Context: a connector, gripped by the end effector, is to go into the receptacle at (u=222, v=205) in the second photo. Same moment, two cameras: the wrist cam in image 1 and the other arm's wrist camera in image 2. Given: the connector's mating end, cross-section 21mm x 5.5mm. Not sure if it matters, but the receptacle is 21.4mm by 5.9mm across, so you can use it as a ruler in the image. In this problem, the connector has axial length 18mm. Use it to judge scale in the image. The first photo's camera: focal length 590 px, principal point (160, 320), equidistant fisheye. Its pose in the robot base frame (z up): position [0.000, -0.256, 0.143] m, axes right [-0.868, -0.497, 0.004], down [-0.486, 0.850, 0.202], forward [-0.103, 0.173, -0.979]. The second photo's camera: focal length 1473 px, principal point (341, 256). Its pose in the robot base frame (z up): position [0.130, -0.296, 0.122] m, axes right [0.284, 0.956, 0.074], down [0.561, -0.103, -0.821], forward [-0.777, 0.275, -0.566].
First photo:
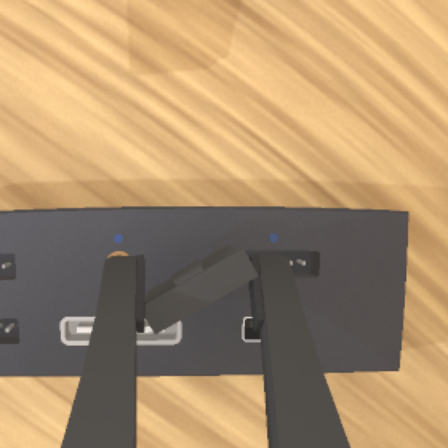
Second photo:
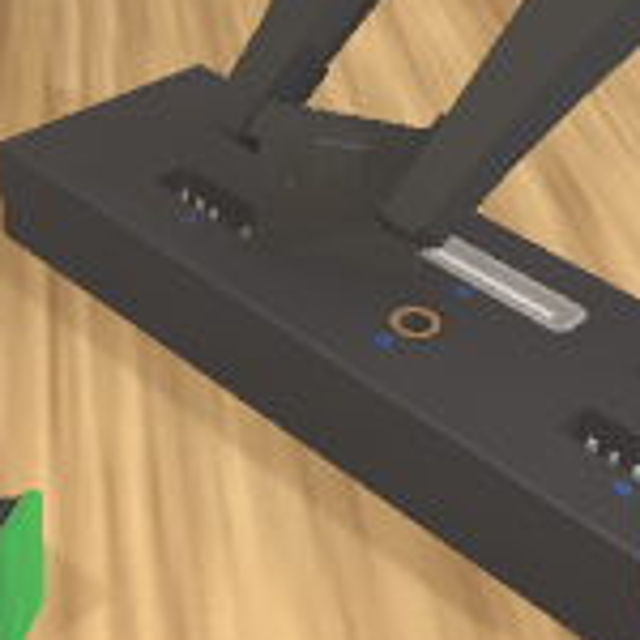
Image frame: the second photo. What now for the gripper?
Roll the connector 30 degrees clockwise, as seen from its tail end. Move the connector 15.1 mm left and 9.8 mm to the far side. Then push it straight in.
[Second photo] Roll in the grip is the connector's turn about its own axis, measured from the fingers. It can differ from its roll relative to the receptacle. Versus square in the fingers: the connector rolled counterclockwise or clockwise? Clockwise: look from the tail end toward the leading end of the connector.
counterclockwise
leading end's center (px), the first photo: (193, 278)
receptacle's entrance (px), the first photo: (273, 263)
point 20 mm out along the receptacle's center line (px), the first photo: (293, 275)
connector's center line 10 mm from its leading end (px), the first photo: (196, 285)
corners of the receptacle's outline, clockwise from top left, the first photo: (225, 250), (320, 250), (319, 277), (224, 277)
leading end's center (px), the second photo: (336, 253)
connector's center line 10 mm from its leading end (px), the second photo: (342, 186)
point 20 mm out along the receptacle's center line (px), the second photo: (227, 70)
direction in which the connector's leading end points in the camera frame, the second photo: [-0.07, 0.82, 0.57]
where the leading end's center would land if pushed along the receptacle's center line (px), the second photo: (336, 254)
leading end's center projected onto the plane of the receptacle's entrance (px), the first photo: (193, 278)
